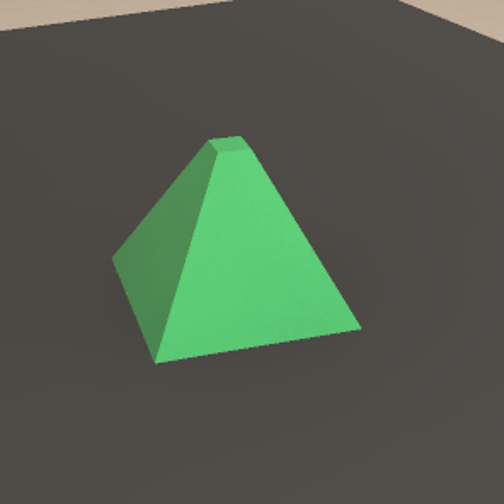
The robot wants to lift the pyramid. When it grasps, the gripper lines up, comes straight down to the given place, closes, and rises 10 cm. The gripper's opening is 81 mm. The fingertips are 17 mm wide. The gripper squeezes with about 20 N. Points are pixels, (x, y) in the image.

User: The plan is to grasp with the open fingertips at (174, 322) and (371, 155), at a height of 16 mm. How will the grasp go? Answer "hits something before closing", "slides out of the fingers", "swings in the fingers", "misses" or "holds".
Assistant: slides out of the fingers
